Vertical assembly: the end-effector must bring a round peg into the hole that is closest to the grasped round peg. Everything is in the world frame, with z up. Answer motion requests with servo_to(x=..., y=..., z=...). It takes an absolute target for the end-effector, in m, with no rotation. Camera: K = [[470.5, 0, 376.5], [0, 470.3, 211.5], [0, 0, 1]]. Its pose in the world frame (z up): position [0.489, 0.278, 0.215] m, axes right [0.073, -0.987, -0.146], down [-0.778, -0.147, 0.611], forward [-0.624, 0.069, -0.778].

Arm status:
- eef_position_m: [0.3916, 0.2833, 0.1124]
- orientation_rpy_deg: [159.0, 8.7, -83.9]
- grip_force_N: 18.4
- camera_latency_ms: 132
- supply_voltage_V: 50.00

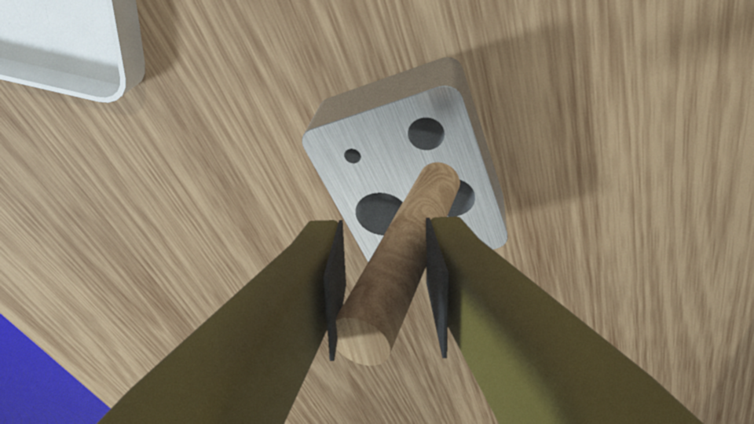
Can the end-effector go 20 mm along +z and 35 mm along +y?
servo_to(x=0.3916, y=0.3183, z=0.1324)
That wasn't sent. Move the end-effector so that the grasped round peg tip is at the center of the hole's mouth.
servo_to(x=0.3927, y=0.2906, z=0.0798)
